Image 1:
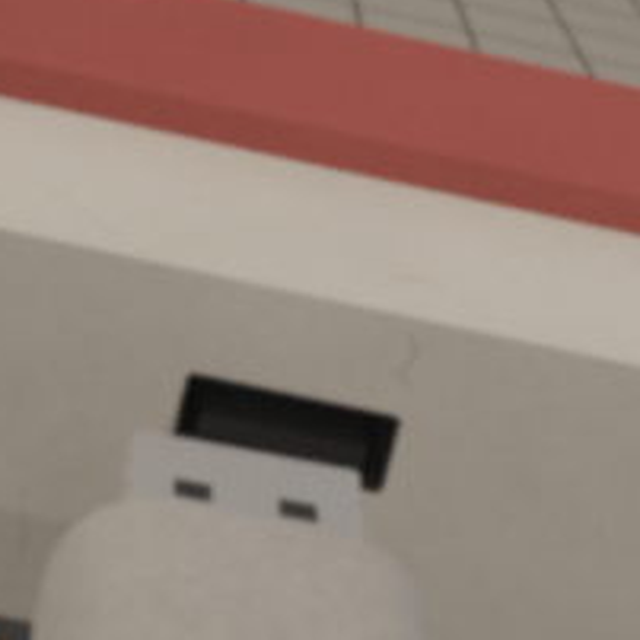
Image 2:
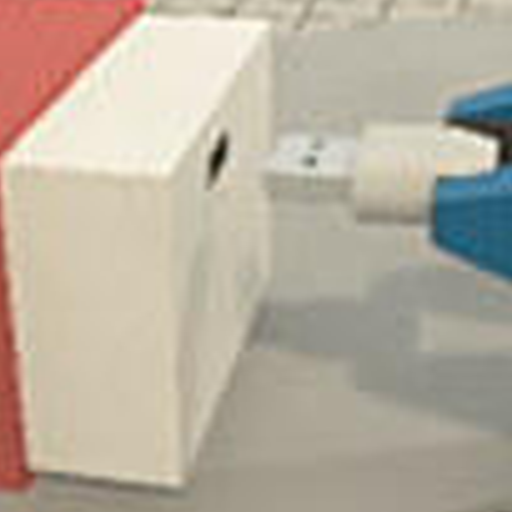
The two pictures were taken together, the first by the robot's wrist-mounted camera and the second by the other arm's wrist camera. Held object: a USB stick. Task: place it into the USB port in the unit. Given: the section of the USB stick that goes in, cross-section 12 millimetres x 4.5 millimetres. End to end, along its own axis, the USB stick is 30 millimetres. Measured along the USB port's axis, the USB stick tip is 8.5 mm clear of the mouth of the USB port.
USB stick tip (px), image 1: (238, 487)
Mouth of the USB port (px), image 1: (285, 433)
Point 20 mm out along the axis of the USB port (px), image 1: (295, 634)
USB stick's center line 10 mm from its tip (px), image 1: (235, 587)
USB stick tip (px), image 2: (273, 166)
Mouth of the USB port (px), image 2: (217, 158)
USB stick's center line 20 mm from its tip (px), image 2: (419, 174)
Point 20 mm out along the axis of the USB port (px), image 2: (359, 168)
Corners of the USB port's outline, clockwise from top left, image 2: (227, 126), (227, 158), (208, 192), (207, 159)
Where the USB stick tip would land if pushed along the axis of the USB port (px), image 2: (213, 162)
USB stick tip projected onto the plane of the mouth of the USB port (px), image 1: (238, 413)
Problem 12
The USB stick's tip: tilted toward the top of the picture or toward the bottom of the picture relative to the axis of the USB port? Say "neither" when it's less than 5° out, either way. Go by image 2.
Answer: neither
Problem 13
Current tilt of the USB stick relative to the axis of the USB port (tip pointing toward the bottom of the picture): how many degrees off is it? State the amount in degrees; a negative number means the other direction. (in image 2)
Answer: 0.6
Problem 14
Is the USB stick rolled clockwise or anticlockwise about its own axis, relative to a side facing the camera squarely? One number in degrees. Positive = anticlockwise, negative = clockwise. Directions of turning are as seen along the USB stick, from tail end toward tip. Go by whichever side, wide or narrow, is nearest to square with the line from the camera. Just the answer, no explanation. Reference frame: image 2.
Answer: 24.9
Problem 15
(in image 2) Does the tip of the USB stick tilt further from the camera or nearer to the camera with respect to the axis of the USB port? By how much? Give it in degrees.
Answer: Further, 1.7°
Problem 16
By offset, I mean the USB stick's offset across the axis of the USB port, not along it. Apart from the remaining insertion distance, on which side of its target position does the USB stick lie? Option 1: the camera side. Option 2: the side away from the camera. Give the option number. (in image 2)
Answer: 1
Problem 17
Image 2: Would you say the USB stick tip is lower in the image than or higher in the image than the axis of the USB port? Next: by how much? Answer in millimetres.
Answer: Lower, 0.6 mm
